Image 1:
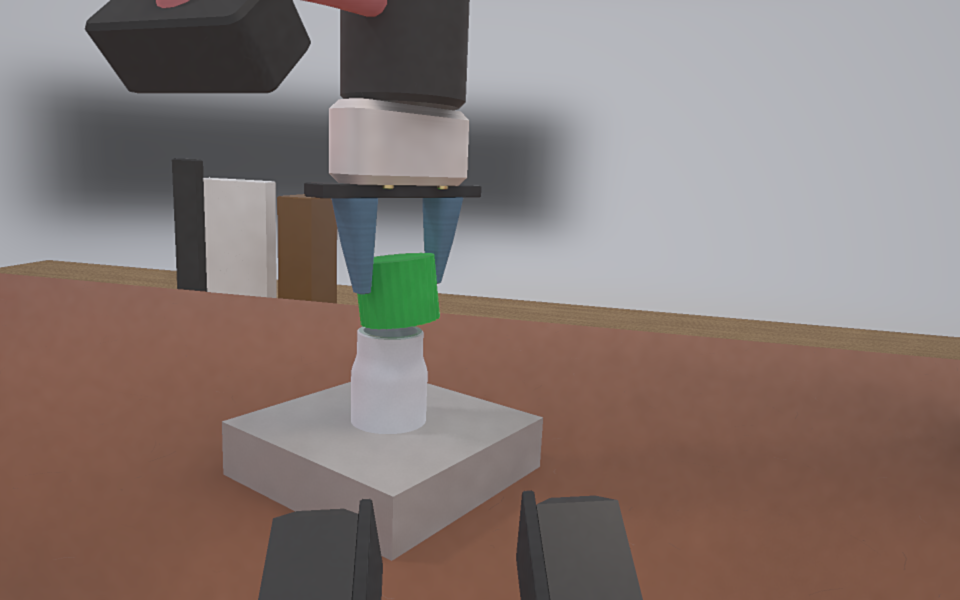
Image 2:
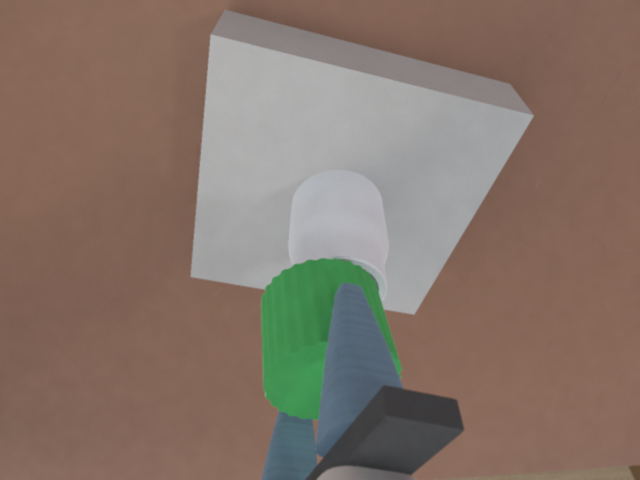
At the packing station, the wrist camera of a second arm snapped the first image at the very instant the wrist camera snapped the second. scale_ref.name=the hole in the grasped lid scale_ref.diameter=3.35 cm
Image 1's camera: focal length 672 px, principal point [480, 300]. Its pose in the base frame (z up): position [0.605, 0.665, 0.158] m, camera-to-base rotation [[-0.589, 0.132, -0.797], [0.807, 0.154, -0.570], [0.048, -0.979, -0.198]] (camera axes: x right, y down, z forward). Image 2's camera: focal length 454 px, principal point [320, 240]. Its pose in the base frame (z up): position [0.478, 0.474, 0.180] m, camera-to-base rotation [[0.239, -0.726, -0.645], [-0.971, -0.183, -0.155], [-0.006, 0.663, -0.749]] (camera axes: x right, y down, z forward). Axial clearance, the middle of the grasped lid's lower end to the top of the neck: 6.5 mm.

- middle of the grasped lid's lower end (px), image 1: [400, 320]
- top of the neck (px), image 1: [390, 330]
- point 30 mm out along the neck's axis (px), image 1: [391, 270]
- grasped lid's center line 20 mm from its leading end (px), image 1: [396, 279]
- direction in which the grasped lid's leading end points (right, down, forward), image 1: [0.08, 0.98, 0.17]
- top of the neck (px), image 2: [340, 291]
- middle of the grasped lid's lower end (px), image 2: [320, 301]
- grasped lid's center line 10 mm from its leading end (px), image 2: [323, 325]
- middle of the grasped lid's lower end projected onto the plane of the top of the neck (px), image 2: [320, 286]
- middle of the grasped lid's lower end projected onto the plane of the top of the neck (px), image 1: [400, 333]
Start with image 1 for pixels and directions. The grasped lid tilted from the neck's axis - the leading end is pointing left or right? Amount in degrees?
7 degrees right
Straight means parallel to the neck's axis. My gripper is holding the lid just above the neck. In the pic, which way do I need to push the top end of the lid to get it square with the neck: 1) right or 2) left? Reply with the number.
1
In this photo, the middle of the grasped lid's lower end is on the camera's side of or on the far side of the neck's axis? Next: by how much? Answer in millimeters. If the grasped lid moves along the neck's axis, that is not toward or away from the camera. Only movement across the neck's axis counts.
5.5 mm to the camera's side
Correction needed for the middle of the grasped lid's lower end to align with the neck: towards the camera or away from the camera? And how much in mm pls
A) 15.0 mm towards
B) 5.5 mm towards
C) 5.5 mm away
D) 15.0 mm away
C
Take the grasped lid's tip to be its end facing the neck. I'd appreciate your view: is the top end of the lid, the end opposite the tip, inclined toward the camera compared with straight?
No
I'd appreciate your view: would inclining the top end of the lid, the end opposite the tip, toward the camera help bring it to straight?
Yes
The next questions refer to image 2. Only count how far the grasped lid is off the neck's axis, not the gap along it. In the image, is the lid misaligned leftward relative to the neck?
Yes
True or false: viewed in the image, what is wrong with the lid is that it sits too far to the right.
False
